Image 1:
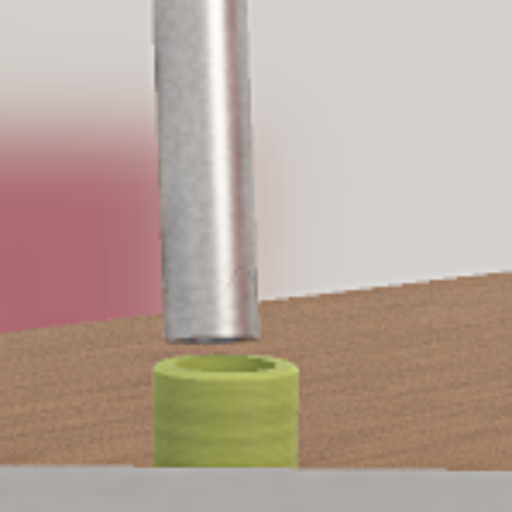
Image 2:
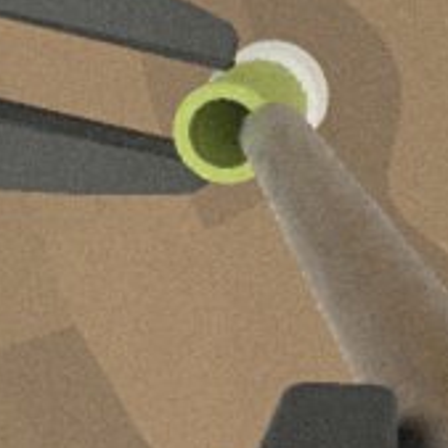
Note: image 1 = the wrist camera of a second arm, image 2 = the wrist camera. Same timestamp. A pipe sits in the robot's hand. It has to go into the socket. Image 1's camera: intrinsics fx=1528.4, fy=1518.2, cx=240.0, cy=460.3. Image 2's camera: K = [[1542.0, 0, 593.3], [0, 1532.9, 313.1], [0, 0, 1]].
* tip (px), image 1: [211, 340]
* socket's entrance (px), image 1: [226, 364]
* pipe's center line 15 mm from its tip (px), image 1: [205, 166]
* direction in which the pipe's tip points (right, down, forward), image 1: [0.04, 1.00, -0.01]
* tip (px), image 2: [275, 136]
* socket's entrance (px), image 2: [224, 133]
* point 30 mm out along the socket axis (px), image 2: [169, 177]
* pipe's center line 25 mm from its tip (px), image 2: [299, 173]
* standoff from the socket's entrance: 1 mm
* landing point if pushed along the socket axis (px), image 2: [277, 135]
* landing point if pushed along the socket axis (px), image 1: [211, 353]
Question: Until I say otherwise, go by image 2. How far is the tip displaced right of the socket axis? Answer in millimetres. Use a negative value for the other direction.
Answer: +6
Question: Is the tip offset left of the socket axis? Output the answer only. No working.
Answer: no
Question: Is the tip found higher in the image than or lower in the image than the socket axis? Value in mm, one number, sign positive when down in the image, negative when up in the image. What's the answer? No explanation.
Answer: 0
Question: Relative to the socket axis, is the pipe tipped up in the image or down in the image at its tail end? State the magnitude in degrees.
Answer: 1° down
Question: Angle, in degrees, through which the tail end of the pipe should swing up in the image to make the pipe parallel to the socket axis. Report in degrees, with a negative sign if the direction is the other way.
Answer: +1
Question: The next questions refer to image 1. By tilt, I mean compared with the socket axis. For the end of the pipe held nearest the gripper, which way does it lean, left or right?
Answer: left
